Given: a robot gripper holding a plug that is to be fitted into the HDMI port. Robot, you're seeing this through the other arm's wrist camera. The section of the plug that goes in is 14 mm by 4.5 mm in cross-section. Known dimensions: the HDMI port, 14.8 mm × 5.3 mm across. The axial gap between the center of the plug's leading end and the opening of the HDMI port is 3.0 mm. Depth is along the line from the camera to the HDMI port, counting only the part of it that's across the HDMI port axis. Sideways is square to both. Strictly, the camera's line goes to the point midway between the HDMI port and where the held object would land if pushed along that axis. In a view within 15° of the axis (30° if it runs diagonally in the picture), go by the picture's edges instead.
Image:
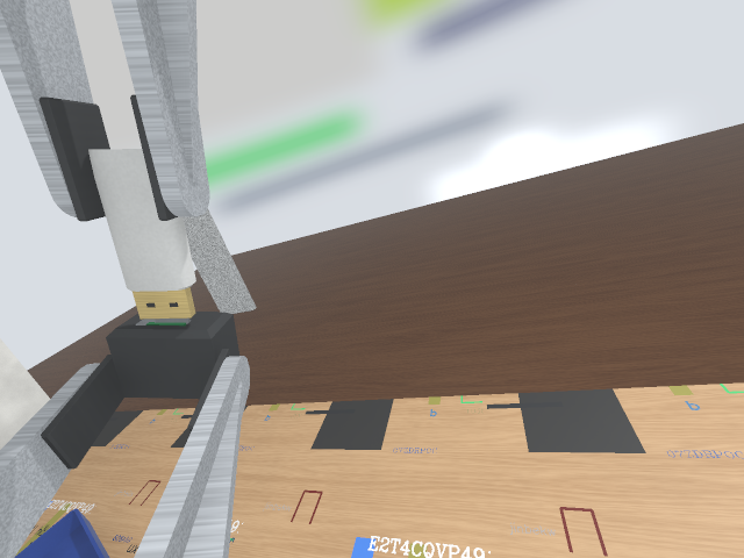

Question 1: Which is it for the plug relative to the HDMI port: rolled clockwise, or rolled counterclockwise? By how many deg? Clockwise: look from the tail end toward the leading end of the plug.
counterclockwise, 3 degrees
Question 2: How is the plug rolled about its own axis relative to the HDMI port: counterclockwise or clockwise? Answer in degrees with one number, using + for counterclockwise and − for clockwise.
3
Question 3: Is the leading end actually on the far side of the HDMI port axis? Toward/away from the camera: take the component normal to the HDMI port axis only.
no
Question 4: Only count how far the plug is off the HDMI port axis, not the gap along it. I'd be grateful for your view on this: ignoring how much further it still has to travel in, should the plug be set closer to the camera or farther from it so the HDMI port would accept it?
farther
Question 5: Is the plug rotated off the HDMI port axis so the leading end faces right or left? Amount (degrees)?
right, 1 degree
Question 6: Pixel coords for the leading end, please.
(170, 315)
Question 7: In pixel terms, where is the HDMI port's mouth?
(165, 321)
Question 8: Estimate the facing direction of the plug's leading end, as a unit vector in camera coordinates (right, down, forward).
[0.02, 0.93, 0.36]
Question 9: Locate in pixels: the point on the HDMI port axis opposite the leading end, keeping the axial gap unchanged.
(163, 311)
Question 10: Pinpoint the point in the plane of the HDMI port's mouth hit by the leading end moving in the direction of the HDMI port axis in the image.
(172, 324)
